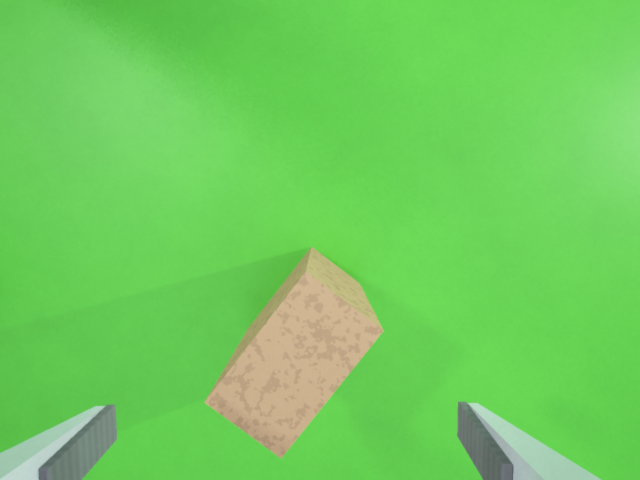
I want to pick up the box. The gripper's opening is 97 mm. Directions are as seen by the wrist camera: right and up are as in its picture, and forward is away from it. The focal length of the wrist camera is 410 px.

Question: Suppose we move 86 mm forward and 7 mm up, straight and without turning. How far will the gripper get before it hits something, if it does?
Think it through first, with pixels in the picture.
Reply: Path of the gripper's tip: (287, 420) to (301, 329)
Height above the table: 132 mm to 45 mm
Nothing is in the way.
Answer: All the way
